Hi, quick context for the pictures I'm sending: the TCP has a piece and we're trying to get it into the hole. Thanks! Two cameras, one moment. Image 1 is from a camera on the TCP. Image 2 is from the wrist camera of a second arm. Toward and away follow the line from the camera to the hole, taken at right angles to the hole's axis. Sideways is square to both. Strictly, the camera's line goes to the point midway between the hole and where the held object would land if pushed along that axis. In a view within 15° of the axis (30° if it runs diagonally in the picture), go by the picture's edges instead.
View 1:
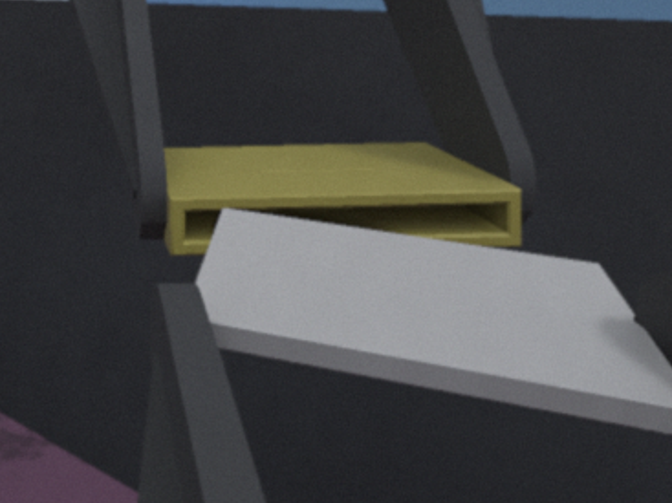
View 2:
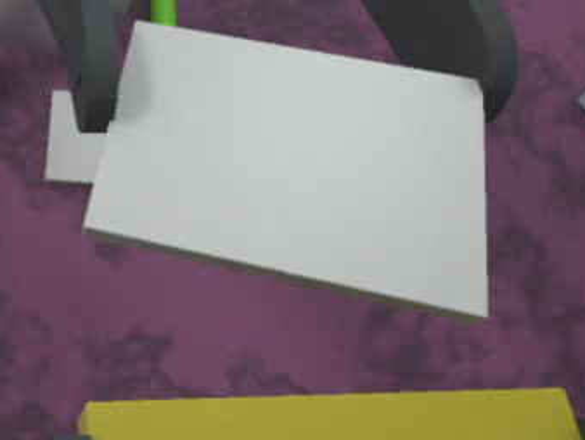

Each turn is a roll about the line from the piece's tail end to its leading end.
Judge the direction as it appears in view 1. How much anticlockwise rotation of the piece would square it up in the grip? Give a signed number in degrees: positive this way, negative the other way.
+4
